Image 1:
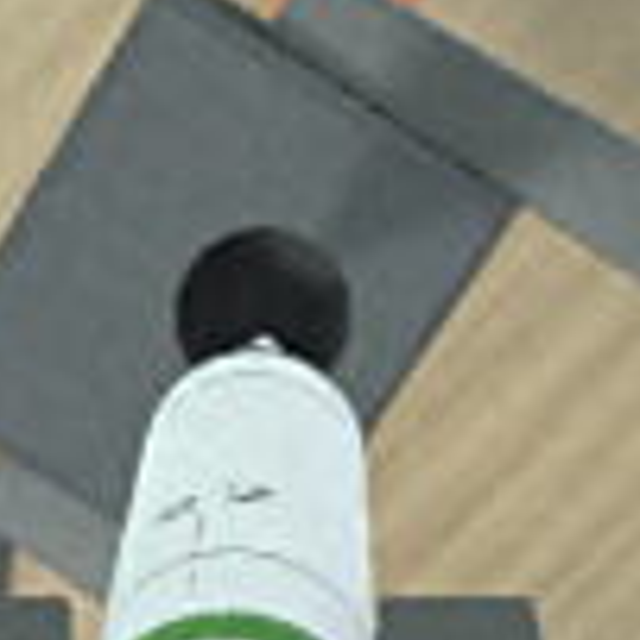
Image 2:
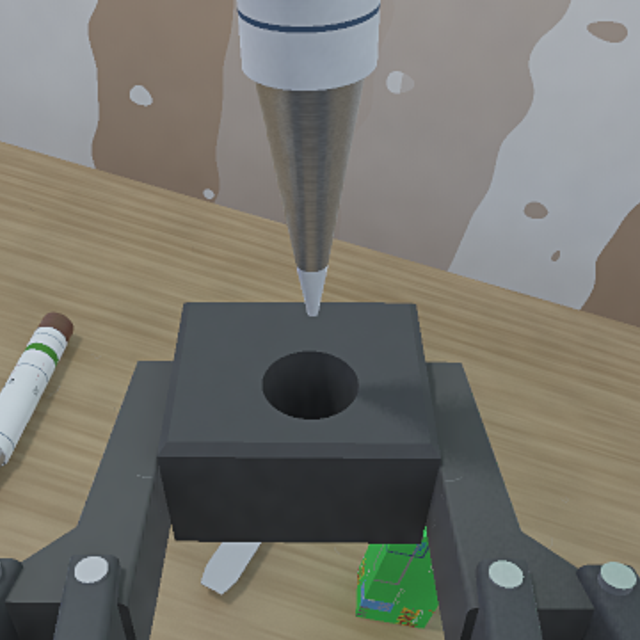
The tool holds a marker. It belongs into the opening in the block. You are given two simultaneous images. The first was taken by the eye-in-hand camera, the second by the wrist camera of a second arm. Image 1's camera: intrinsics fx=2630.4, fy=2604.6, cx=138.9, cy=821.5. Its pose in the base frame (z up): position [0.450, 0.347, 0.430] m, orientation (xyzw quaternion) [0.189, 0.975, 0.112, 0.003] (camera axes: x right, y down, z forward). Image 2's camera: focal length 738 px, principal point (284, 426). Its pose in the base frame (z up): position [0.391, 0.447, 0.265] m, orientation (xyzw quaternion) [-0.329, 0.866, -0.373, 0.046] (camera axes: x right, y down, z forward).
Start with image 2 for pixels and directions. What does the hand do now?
It's lined up and straight, so slide it straight in.
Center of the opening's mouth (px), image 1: (262, 316)
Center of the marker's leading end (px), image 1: (263, 347)
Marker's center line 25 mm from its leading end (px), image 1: (257, 417)
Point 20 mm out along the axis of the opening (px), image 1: (265, 360)
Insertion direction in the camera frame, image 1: [0.03, -0.38, 0.93]
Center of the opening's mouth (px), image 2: (310, 383)
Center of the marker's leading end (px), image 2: (312, 313)
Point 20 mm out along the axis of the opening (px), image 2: (312, 291)
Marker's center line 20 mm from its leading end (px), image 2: (311, 199)
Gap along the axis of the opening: 15.5 mm
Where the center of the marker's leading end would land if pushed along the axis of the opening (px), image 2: (311, 383)
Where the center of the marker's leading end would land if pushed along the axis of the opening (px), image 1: (261, 313)
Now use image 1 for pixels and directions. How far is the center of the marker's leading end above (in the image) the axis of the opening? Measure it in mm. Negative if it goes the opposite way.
0.2
